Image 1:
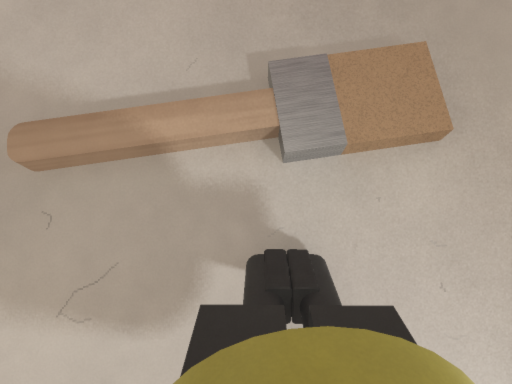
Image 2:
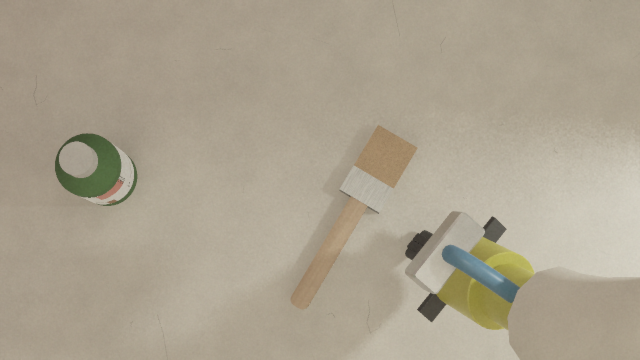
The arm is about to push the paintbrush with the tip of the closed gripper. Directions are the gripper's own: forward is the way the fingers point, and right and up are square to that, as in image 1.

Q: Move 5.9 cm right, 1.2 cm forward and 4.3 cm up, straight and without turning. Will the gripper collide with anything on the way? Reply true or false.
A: false
